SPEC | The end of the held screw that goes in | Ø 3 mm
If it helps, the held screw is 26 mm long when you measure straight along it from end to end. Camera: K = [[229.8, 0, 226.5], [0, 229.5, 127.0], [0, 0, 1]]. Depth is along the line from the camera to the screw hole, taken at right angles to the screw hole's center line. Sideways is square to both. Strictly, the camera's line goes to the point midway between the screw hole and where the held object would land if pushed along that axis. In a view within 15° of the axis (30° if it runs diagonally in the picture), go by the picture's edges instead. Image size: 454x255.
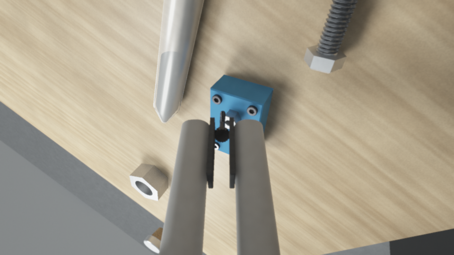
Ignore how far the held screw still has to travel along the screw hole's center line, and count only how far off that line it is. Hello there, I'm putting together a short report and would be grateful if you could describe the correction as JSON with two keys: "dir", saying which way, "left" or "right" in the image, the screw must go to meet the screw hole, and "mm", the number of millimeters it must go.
{"dir": "right", "mm": 6.2}
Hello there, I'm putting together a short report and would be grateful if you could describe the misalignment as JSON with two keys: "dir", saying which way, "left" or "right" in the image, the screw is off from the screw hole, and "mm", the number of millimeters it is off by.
{"dir": "left", "mm": 6.2}
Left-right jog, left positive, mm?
-6.2 mm
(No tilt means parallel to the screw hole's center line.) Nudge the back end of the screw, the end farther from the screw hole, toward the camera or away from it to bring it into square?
Away from it
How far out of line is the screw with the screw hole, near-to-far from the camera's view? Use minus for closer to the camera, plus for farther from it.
-6.2 mm
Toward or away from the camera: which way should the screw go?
Away from the camera
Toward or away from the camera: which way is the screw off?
Toward the camera
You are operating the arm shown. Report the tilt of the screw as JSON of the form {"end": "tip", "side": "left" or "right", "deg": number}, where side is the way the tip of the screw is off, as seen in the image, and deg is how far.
{"end": "tip", "side": "left", "deg": 15}
